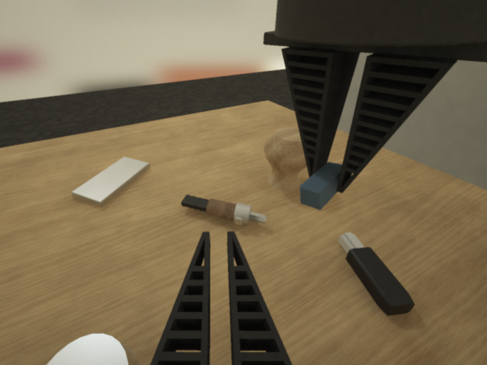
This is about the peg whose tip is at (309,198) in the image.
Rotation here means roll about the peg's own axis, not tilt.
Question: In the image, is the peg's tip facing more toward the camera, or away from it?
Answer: toward
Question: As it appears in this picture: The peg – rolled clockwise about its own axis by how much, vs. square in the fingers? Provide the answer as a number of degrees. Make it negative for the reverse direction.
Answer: -12
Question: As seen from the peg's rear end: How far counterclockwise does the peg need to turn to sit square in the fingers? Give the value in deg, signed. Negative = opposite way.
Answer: 12
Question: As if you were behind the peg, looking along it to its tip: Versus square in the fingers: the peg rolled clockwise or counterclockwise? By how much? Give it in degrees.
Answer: clockwise, 12°
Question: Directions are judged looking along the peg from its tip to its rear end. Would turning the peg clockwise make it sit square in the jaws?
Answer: yes
